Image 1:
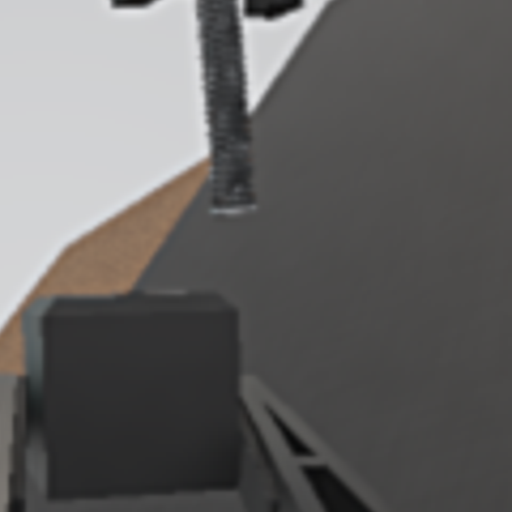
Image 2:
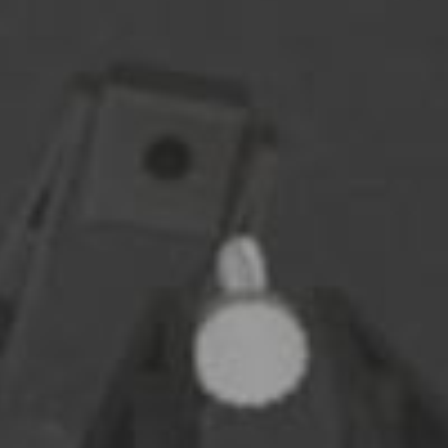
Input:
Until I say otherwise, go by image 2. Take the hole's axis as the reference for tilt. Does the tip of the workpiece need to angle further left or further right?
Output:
Further left

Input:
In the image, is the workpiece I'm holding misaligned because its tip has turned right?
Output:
Yes

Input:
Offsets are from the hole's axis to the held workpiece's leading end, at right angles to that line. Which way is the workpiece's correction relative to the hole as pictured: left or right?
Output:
Left

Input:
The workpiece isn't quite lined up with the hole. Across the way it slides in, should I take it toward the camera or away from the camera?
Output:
toward
